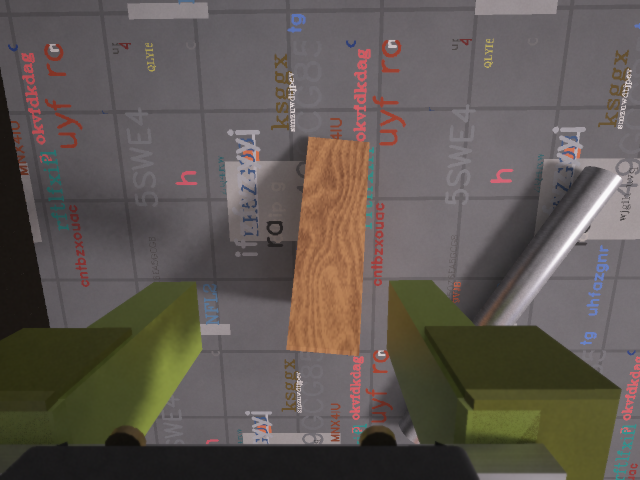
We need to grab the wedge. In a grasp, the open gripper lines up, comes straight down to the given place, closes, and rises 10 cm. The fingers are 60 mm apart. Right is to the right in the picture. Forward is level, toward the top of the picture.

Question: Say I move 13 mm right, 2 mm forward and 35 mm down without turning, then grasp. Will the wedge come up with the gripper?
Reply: No.
